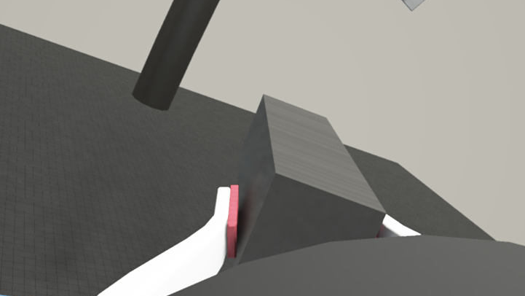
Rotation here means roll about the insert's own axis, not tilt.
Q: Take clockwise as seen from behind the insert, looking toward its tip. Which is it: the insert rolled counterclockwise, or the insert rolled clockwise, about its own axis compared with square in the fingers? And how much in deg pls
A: 21° clockwise
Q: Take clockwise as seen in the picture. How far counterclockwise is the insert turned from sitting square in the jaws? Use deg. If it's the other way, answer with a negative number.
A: -21
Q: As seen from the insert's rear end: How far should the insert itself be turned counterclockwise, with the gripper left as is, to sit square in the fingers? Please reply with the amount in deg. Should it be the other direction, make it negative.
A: 21
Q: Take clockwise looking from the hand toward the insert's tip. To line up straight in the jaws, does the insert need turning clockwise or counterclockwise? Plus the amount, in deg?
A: 21° counterclockwise
